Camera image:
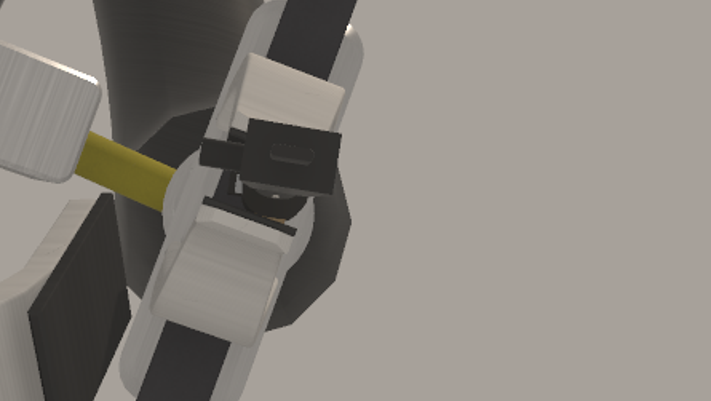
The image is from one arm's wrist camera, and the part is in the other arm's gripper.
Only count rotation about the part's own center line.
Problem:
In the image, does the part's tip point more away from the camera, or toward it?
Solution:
Toward
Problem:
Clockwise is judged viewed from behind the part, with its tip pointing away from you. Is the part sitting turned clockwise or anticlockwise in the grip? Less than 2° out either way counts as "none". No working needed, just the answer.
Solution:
Clockwise
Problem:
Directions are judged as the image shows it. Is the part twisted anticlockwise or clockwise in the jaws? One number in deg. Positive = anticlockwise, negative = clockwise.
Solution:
10.9
